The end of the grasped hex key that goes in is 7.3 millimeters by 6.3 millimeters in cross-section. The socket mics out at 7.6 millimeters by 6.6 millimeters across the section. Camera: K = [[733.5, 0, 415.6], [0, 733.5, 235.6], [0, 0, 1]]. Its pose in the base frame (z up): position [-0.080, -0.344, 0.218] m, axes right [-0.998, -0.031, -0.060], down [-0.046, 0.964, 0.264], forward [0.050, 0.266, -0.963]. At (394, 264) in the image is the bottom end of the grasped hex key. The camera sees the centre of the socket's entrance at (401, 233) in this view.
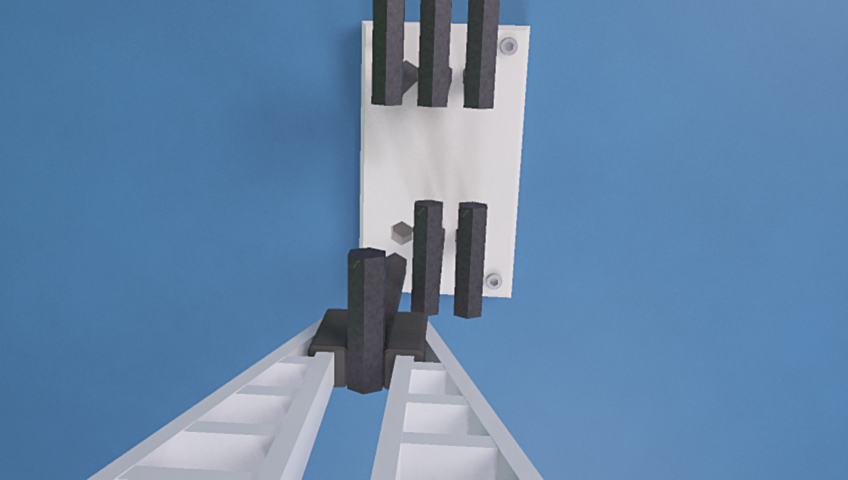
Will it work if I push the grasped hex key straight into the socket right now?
No. Shift the grasped hex key 0.7 mm to the left and 1.3 mm nearer to the camera. Then push it straight in.
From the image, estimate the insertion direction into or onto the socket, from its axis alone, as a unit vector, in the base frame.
[0.00, 0.00, -1.00]
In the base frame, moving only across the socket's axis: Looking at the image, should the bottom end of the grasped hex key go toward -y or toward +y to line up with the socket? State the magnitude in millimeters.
-y, 1.4 mm
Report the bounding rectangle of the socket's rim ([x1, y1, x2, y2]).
[390, 221, 412, 244]
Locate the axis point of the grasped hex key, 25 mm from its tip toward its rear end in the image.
(385, 297)
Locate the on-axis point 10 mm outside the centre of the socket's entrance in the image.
(398, 242)
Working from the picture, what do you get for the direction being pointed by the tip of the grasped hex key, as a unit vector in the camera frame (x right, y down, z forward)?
[0.06, -0.26, 0.96]
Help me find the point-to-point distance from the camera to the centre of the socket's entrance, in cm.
21.7 cm
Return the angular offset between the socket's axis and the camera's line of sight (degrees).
16 deg
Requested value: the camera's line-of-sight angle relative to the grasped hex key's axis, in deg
18 deg
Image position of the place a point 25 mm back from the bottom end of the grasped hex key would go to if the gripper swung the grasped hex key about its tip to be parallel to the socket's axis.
(385, 297)
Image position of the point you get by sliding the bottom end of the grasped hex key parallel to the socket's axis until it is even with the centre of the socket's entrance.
(402, 237)
